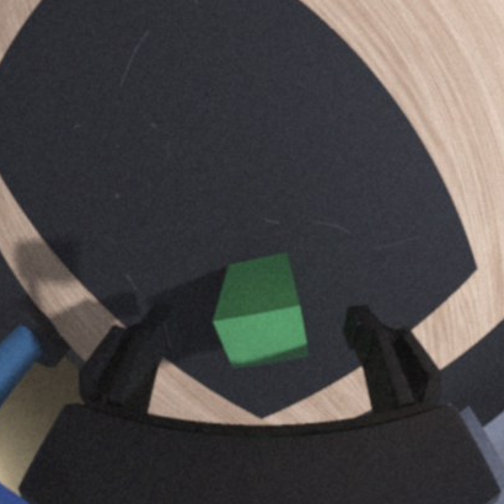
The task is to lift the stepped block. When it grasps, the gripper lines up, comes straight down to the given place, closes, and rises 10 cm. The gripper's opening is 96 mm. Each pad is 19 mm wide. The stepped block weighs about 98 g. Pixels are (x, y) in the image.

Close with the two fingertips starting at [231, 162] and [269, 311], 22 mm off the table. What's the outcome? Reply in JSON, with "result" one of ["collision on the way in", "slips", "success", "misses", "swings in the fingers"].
{"result": "collision on the way in"}
